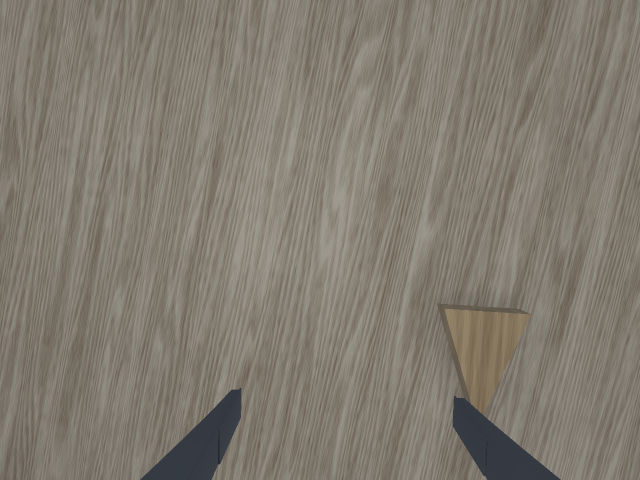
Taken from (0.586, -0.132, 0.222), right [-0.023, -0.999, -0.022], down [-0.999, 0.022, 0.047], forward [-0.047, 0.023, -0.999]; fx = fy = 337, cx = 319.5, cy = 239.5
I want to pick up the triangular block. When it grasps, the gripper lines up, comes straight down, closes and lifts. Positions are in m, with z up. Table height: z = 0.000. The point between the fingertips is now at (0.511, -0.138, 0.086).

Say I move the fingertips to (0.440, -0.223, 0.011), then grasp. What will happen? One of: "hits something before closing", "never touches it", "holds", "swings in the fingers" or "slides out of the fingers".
never touches it

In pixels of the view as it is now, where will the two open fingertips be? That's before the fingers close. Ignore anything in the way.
(407, 446) and (544, 452)

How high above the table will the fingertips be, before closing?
0.011 m
